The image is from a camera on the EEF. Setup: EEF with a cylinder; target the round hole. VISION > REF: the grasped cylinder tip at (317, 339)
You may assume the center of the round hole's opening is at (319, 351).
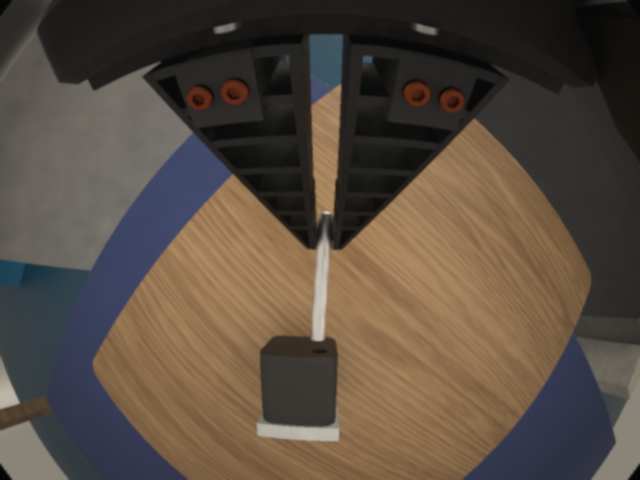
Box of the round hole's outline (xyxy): [311, 349, 327, 353]
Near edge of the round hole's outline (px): (319, 353)
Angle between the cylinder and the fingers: 60°
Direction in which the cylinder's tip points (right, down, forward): [-0.07, 1.00, -0.01]
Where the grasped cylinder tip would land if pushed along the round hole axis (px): (317, 352)
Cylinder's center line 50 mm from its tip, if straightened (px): (318, 241)

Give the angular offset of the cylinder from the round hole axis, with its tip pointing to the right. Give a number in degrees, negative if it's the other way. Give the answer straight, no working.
-3

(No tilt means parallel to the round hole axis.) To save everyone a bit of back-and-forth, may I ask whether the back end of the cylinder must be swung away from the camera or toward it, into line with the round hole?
Away

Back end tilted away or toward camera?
toward
